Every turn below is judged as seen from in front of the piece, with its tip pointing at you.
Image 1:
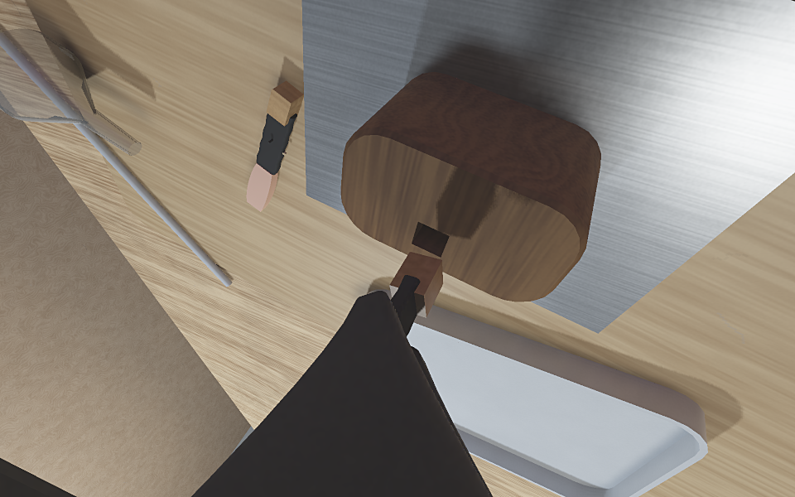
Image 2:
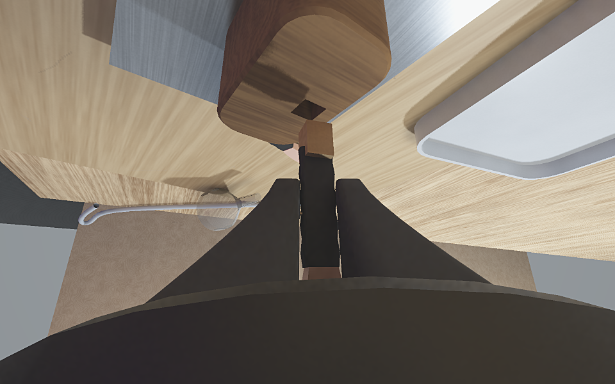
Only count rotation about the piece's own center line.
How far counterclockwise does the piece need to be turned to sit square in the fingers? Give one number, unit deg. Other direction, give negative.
-18
